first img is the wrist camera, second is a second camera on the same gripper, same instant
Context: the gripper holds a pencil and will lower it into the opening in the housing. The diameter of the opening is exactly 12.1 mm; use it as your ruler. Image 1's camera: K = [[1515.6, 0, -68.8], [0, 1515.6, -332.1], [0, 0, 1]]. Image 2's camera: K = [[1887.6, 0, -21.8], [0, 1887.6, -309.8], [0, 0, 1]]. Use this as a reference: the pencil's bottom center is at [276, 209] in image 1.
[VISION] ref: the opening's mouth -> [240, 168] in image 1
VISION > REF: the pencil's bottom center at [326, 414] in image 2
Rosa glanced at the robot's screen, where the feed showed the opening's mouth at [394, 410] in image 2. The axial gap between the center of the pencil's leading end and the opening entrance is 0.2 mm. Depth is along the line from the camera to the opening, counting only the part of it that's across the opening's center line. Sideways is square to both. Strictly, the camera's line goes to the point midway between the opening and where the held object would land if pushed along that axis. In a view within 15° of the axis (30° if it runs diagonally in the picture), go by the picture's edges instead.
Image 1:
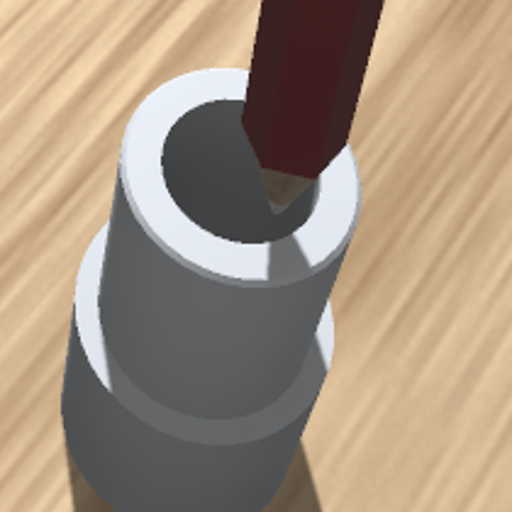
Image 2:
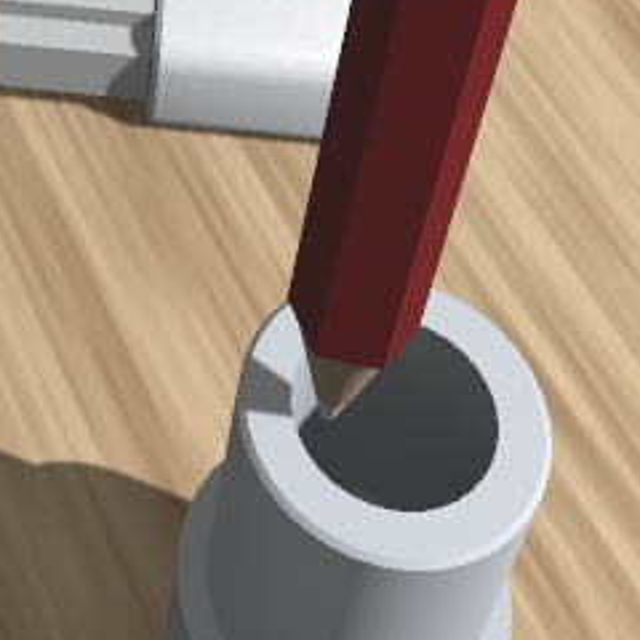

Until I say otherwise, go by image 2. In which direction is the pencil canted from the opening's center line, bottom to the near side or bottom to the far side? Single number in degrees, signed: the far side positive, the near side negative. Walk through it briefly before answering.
Bottom at [326, 414]
30 mm back along its center line: [409, 91]
If it were straight, that would be at [403, 112]
The difference has a component of 22.3 px to the far side
At about 16.57 px/mm, that's 22.3 / 16.57 = 1.3 mm
Its rear end leans asin(1.3 / 30) = 2° that way, so its bottom points to the near side
Final answer: -2
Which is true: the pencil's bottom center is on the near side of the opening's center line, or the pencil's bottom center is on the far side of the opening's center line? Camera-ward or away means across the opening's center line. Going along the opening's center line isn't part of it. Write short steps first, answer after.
Image 2: bottom at [326, 414], opening at [394, 410]
Image 1: bottom at [276, 209], opening at [240, 168]
Let g be the gap along the axis, d the offset away from image 2's camera, and s the offset to the right in image 2
s ≈ -3.6 mm
In image 2 it looks -1.6 mm out along the axis: 0.49 g + 0.87 d + 0.03 s = -1.6
In image 1 it looks -2.0 mm out along the axis: 0.52 g - 0.37 d + 0.77 s = -2.0
Solving: g = 0.2 mm, d = -1.8 mm
Final answer: Near side
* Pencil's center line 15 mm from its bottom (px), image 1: [300, 100]
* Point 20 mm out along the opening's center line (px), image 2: [450, 222]
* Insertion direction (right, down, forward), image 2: [0.00, 0.74, 0.67]
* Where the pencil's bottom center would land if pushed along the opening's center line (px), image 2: [326, 416]
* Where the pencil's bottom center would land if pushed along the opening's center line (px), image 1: [276, 211]
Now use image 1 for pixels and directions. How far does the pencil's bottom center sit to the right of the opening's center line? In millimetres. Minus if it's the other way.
3.3
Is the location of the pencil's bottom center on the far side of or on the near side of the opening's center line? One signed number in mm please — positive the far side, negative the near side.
-2.3
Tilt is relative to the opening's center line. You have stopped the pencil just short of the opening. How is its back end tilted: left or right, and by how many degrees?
Left, 2°
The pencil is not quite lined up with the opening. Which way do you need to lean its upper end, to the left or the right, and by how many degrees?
To the right, 2°
